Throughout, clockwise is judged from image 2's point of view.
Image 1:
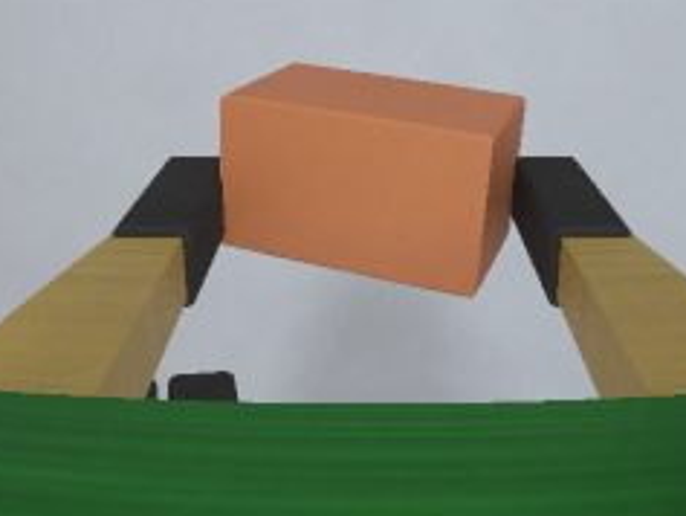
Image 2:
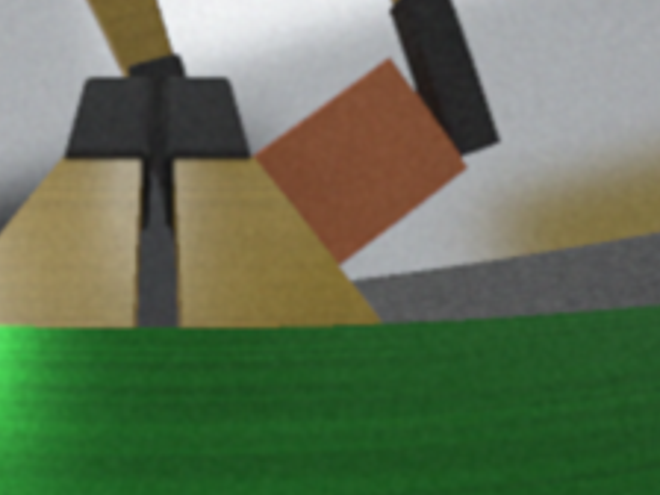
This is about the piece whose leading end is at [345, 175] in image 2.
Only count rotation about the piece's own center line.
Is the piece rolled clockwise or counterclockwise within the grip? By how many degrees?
counterclockwise, 19°
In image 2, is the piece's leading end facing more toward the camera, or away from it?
toward
